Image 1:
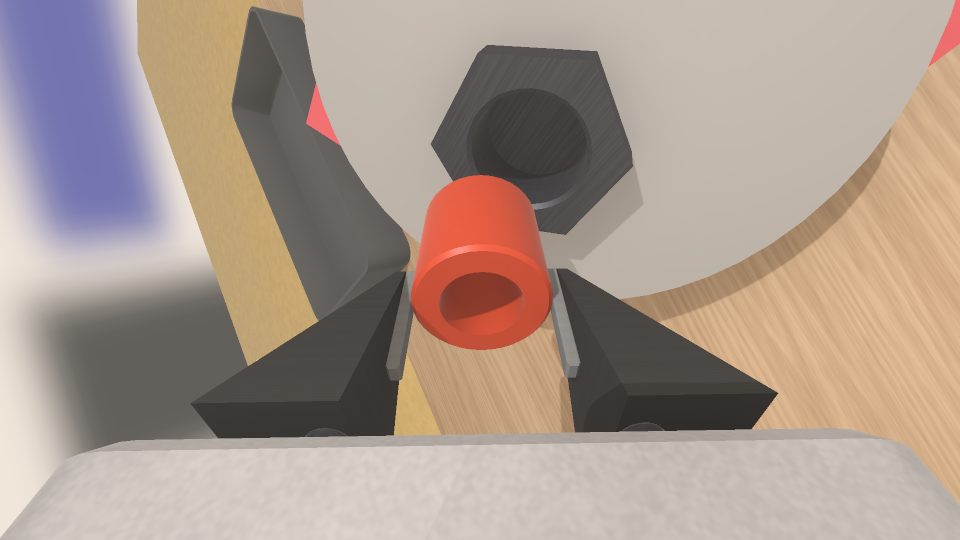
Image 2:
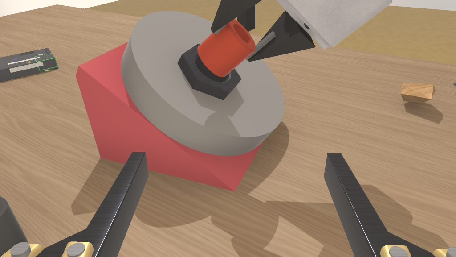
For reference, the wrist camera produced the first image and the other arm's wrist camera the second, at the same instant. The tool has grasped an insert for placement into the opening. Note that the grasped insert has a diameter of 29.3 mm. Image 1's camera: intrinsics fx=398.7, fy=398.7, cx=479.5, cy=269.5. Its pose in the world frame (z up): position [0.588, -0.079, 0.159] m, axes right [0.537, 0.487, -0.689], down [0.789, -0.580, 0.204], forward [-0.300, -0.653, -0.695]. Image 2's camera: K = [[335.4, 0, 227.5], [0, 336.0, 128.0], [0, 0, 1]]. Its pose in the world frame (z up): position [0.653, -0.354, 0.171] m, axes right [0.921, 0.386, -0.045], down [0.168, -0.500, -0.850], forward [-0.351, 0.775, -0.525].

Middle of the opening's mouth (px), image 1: (526, 154)
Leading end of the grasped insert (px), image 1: (480, 226)
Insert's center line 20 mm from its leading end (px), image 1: (481, 273)
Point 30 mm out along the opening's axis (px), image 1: (502, 213)
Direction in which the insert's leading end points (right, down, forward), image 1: [-0.01, -0.62, 0.79]
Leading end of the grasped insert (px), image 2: (212, 61)
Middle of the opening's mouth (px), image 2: (213, 67)
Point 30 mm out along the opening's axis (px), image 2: (231, 38)
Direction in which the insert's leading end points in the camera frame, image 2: [-0.70, 0.52, 0.48]
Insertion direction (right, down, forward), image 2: [-0.50, 0.60, 0.63]
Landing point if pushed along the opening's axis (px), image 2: (203, 74)
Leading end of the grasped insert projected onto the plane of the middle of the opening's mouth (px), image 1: (493, 199)
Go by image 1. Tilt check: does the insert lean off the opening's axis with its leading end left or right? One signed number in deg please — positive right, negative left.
-14
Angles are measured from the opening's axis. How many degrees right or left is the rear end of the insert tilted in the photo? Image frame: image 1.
14° right.
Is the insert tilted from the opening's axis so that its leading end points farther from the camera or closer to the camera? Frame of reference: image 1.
Farther
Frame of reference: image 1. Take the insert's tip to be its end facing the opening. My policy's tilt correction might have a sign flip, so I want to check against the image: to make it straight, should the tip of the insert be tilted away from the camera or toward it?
The tip should be tilted toward the camera.
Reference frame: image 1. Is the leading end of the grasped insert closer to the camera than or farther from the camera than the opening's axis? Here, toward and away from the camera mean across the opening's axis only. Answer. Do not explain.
Farther
